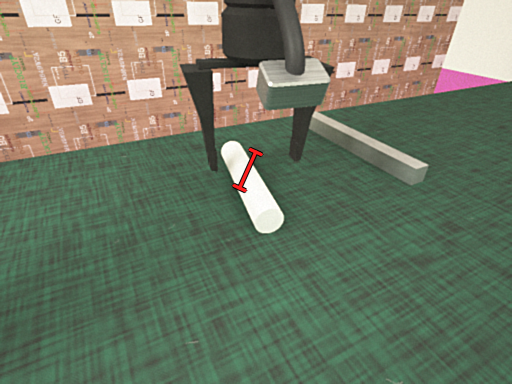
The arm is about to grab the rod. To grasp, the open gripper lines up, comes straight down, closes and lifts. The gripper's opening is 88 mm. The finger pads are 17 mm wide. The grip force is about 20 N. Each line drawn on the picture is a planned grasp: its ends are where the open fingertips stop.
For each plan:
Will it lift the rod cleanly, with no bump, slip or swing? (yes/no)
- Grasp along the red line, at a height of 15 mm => no
